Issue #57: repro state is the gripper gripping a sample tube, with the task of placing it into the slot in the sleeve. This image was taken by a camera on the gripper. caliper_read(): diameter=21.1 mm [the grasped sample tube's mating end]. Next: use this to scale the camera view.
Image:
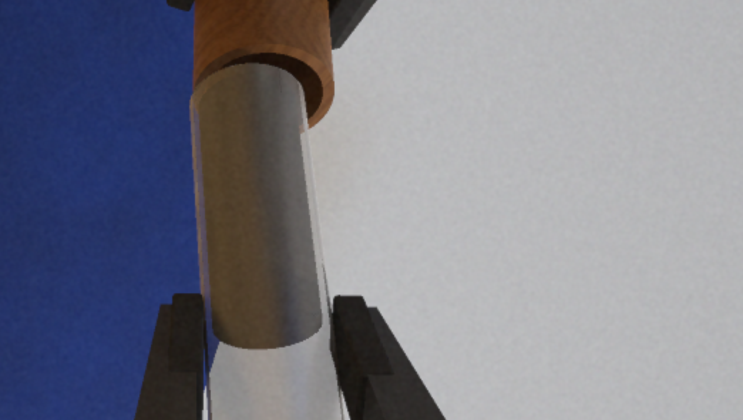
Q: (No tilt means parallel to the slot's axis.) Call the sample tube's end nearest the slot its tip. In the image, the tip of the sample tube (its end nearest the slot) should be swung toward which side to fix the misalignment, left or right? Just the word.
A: right
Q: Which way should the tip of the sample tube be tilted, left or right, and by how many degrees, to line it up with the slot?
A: Right, 3 degrees
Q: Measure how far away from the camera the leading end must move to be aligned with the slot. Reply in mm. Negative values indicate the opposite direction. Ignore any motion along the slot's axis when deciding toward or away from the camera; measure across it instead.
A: 3
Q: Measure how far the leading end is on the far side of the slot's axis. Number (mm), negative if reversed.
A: -3
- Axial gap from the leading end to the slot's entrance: 3 mm
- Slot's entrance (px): [263, 96]
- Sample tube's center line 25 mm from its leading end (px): [256, 213]
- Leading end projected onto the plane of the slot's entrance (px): [246, 85]
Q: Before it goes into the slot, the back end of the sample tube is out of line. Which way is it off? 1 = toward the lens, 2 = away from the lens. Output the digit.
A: 2
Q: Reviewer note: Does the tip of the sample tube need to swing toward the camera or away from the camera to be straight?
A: The tip needs to swing 3° away from the camera.
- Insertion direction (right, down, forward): [0.02, -0.88, 0.47]
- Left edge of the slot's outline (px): [204, 99]
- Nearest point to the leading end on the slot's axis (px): [263, 109]
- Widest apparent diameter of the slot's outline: 119 px
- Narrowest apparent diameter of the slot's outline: 82 px
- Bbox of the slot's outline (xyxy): [204, 52, 323, 135]
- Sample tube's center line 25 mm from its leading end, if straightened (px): [248, 209]
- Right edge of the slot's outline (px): [323, 93]
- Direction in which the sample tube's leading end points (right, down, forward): [-0.05, -0.90, 0.43]
